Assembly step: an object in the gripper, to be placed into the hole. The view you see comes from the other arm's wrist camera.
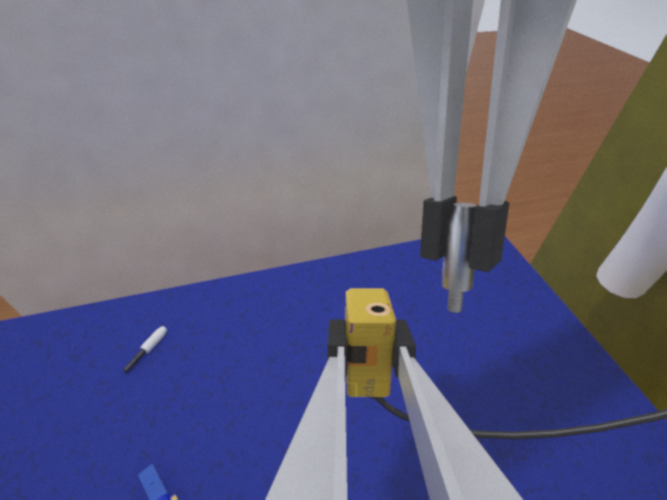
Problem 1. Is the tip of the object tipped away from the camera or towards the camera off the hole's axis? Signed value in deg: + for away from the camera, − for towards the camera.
-3
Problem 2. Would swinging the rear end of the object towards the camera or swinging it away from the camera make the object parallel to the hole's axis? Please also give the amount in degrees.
towards, 3°
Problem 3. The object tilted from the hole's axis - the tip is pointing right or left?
right
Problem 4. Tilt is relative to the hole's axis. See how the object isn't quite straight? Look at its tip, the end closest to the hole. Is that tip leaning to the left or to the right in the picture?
Right
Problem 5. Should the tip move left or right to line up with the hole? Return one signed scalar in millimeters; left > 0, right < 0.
29.4
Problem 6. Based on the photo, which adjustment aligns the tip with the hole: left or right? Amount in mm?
left, 29.4 mm
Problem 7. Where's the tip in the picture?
(454, 310)
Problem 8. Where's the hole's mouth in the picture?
(377, 309)
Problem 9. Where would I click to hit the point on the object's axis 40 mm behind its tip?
(464, 211)
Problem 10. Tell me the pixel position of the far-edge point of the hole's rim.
(379, 305)
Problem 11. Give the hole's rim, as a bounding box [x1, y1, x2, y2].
[370, 305, 385, 313]
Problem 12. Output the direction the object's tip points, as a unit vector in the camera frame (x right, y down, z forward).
[0.01, 0.94, 0.33]
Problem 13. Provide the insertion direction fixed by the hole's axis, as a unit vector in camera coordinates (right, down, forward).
[-0.01, 0.92, 0.38]
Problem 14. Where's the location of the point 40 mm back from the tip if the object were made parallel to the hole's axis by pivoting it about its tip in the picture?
(468, 212)
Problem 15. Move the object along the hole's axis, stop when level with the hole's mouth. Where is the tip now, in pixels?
(454, 311)
